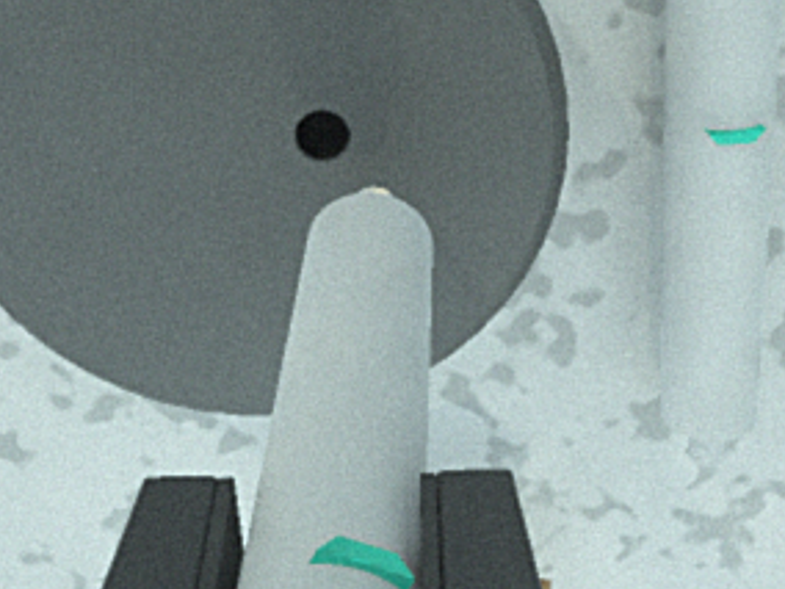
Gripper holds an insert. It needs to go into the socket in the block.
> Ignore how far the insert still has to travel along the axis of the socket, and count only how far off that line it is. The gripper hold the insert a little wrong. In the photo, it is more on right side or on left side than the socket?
Right side

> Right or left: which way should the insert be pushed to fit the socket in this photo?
It should be pushed to the left.

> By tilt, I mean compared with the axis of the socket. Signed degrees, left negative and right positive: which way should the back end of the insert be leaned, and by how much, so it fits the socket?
+3°

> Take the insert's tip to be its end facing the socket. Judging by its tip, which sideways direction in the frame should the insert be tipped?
Left

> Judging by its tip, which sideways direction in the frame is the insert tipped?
Right

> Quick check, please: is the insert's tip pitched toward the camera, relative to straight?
Yes

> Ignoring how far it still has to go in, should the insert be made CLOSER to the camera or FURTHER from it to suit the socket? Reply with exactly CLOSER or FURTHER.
CLOSER

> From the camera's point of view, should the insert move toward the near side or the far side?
Toward the near side.

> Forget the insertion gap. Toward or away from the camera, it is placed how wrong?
Too far away from the camera
